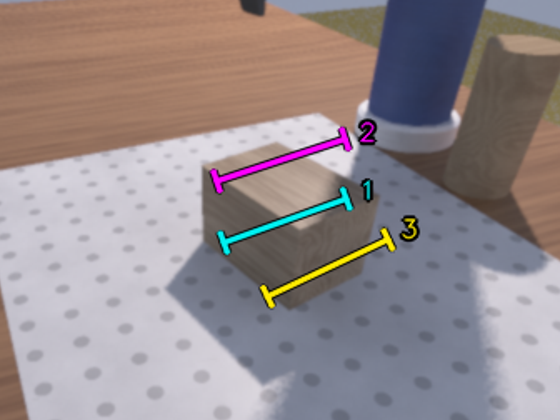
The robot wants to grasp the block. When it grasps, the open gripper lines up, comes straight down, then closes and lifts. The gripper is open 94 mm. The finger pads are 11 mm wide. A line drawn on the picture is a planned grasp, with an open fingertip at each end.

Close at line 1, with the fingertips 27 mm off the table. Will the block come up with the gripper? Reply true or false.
true
